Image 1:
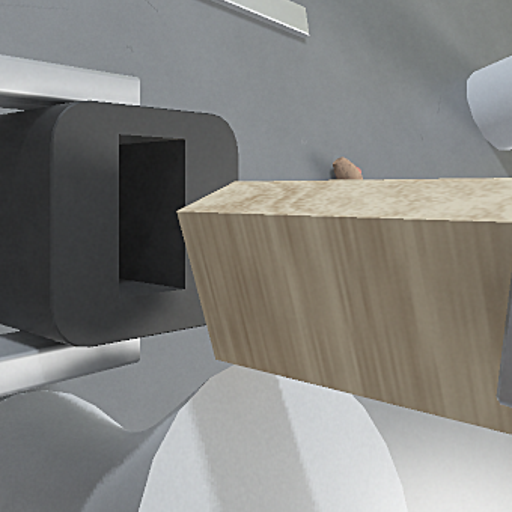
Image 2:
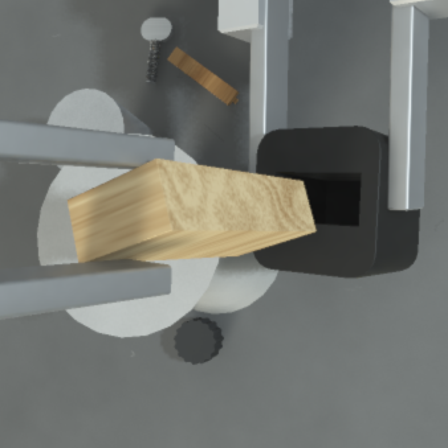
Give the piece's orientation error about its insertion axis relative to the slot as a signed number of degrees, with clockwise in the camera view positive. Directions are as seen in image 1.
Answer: -20°
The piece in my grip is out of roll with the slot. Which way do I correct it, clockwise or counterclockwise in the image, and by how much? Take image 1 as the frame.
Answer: Clockwise, by 20°.
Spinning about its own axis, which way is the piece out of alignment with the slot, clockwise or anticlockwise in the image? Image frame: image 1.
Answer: It's out anticlockwise.
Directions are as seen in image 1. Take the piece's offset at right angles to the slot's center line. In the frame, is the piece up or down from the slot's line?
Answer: It's down from the line in the frame.
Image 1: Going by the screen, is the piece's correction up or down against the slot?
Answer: The correction is up on the screen.
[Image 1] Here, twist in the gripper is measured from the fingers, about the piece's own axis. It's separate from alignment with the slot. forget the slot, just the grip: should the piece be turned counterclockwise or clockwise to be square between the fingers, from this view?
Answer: clockwise
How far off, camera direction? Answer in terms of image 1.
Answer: 8.9 mm too far from the camera.
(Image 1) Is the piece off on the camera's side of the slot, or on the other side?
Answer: the other side
